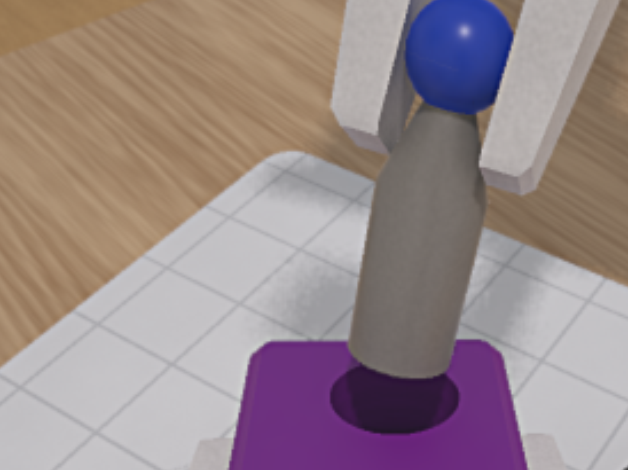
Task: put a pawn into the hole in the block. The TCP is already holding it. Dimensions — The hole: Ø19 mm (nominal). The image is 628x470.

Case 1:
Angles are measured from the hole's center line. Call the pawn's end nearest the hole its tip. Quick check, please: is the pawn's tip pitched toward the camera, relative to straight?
Yes
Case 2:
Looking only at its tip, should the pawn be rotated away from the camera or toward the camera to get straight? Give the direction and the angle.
Away from the camera, 7°
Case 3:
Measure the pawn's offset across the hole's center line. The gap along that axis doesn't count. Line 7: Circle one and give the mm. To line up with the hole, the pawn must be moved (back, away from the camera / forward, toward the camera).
Forward, toward the camera, 2.2 mm
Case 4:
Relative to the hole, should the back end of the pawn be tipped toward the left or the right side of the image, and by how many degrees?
Toward the left side, 11 degrees
